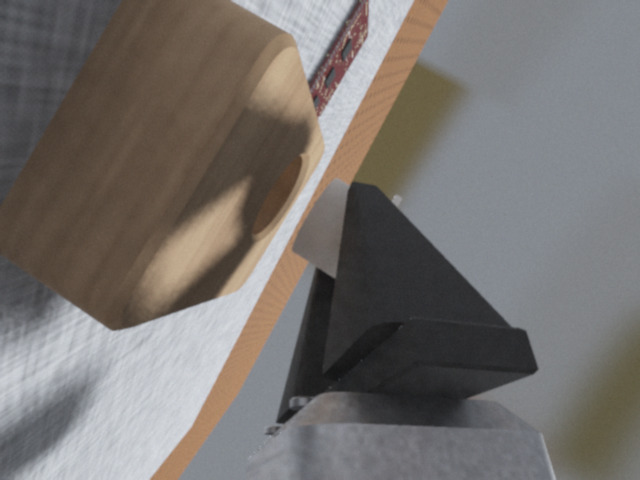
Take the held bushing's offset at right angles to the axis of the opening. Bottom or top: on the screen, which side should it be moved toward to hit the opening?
bottom
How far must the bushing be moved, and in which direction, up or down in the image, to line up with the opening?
0.9 mm down
